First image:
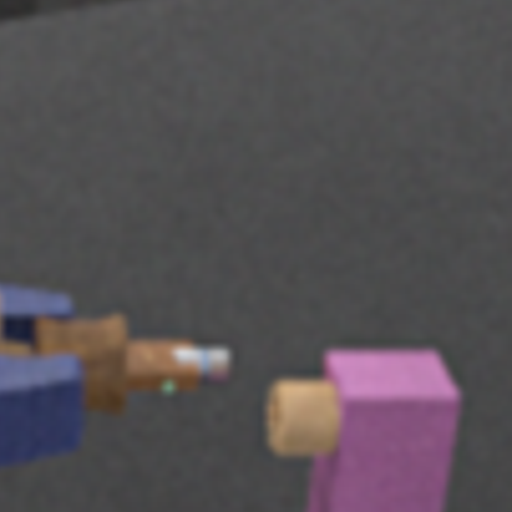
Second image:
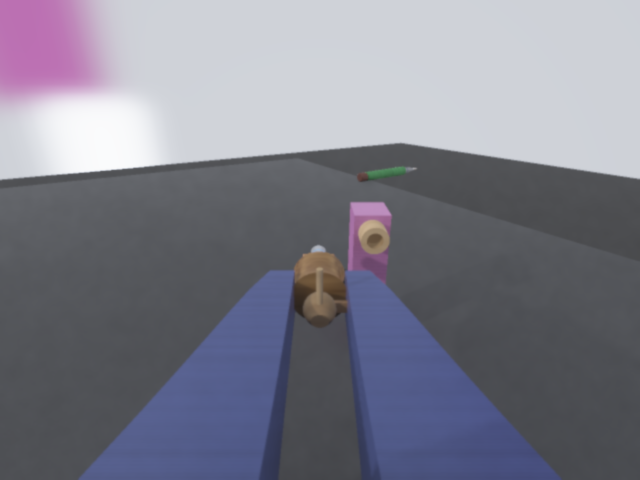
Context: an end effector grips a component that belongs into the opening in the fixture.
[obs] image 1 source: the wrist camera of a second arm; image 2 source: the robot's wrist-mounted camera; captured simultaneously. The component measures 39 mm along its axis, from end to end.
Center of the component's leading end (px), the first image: (225, 366)
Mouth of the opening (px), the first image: (276, 417)
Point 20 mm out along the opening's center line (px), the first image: (138, 418)
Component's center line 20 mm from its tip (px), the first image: (96, 366)
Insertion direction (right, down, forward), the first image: [1.00, -0.01, -0.01]
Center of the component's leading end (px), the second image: (318, 252)
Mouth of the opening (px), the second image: (375, 241)
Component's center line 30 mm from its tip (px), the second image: (319, 300)
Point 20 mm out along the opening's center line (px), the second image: (385, 267)
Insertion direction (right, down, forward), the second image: [-0.01, -0.39, 0.92]
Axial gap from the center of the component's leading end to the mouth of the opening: 4 mm
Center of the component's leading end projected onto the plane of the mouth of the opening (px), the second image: (318, 247)
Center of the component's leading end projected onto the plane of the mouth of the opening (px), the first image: (252, 366)

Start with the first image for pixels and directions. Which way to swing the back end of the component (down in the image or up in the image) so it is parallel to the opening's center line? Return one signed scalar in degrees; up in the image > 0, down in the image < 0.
0
